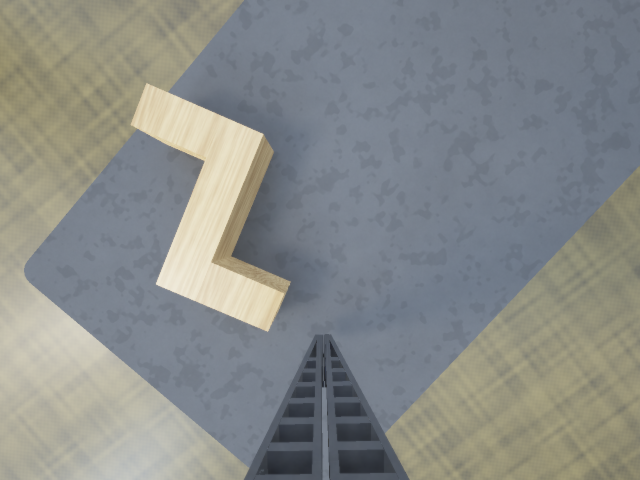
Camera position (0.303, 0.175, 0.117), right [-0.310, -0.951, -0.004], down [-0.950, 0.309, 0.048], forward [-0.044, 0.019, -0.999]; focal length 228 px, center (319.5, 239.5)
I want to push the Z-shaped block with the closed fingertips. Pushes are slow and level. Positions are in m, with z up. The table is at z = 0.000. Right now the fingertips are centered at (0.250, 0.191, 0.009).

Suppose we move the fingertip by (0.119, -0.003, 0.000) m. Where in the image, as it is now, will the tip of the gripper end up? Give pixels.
(249, 99)

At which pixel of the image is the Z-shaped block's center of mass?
(220, 212)

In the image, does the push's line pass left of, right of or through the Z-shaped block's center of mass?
Right of it

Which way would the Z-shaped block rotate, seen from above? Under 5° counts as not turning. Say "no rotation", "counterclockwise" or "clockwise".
counterclockwise

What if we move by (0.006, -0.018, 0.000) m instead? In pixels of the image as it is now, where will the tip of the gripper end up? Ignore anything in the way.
(355, 320)

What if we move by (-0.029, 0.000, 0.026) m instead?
(347, 449)

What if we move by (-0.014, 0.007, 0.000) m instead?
(317, 374)

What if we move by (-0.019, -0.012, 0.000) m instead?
(358, 371)

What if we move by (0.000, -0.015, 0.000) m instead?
(351, 333)
